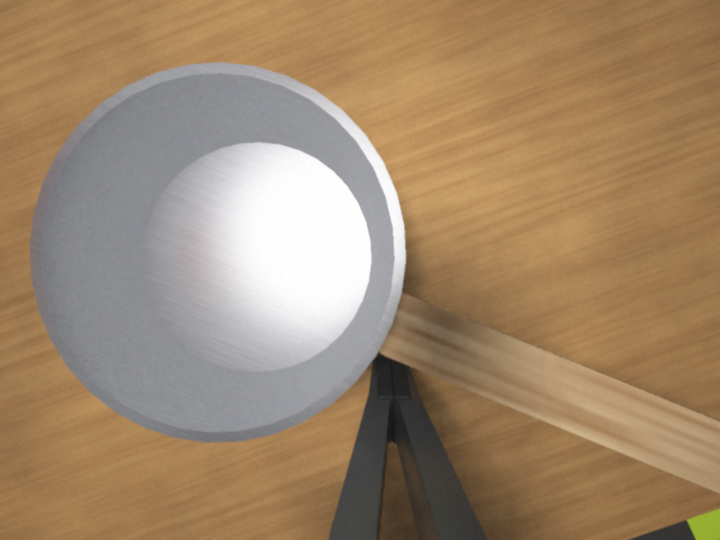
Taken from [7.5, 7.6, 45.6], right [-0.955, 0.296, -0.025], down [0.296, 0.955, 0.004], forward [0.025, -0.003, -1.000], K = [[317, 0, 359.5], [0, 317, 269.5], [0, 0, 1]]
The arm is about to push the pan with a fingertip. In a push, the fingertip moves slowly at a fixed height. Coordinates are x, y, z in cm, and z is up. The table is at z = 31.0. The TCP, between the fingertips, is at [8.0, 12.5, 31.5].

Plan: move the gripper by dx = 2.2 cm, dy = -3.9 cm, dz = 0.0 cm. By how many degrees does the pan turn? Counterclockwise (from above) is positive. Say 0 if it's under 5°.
0

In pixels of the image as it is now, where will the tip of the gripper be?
[316, 308]

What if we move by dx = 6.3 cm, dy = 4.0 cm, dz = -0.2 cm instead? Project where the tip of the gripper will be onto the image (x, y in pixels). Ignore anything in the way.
[282, 500]

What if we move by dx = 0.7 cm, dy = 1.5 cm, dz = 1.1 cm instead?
[385, 427]

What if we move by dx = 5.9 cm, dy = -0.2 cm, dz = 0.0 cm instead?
[262, 412]

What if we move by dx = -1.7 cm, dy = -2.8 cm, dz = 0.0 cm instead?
[406, 306]
